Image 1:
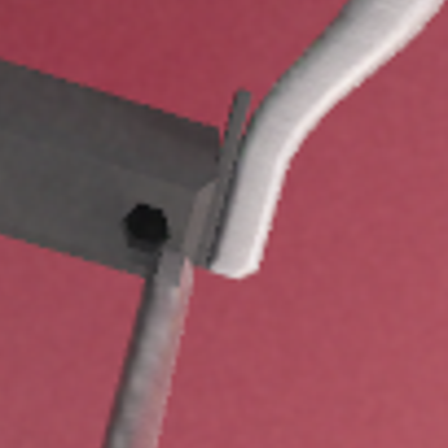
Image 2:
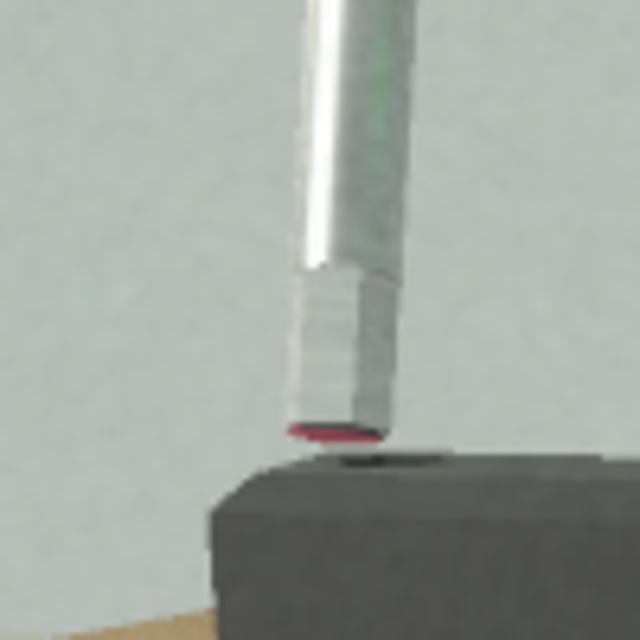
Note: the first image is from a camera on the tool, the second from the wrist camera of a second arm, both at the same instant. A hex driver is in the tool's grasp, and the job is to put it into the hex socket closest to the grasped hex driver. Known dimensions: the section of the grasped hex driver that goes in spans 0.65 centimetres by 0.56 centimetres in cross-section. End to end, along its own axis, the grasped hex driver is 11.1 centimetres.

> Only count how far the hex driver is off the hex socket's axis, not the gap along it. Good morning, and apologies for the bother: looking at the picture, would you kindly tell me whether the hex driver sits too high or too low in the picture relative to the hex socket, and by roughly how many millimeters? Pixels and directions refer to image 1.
Too low, by 5 mm
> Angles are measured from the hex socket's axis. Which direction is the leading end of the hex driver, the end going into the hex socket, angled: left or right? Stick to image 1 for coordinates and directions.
right
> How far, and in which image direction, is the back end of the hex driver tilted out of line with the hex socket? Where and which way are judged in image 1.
5° to the left
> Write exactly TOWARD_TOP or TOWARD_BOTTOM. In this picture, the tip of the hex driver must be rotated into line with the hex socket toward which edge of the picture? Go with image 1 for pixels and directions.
TOWARD_BOTTOM
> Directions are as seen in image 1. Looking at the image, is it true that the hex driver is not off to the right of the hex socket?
No
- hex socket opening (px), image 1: (145, 228)
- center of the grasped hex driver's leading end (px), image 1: (171, 268)
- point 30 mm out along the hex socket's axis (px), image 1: (133, 274)
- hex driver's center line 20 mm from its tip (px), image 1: (153, 343)
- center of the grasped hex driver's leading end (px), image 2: (337, 437)
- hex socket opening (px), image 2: (395, 460)
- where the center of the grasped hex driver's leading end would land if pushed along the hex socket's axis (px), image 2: (338, 452)
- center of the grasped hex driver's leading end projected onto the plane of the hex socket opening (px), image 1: (171, 267)
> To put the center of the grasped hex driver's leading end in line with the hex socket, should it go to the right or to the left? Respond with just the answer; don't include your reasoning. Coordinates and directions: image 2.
right
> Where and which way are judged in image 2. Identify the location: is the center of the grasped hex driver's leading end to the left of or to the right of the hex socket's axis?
left
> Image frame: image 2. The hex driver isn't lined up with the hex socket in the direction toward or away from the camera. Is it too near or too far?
Too far
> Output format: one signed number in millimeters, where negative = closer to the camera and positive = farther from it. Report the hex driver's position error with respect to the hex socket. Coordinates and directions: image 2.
5
